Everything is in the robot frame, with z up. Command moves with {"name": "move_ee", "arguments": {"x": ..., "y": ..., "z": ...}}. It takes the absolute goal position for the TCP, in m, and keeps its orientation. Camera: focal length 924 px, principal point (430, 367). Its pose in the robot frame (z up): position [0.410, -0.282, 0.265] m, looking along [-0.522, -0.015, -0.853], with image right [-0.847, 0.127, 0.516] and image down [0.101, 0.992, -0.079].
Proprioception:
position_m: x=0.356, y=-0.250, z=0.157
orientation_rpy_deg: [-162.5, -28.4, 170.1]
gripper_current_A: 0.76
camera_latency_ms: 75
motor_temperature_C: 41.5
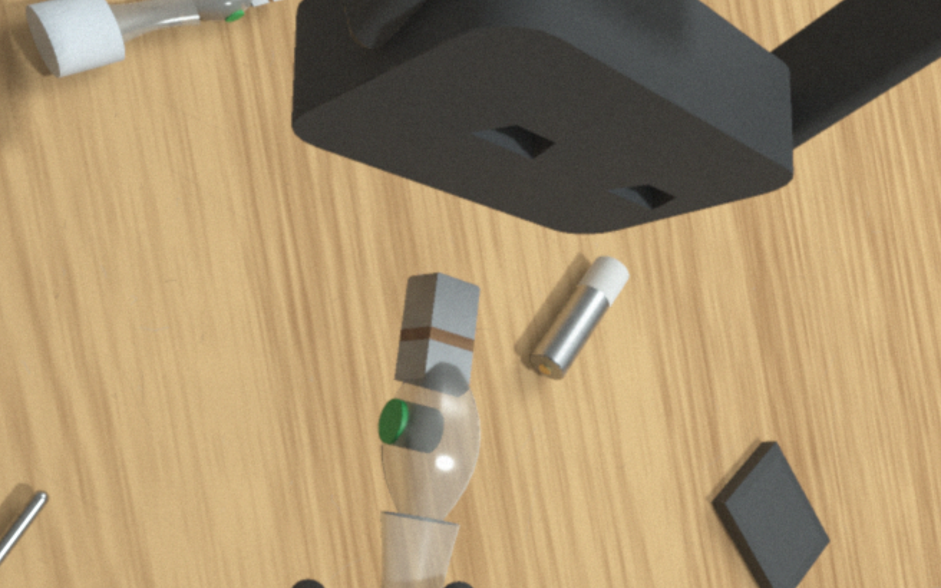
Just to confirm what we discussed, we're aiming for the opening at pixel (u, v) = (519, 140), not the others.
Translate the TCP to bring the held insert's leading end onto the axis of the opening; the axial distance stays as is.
{"name": "move_ee", "arguments": {"x": 0.353, "y": -0.250, "z": 0.170}}
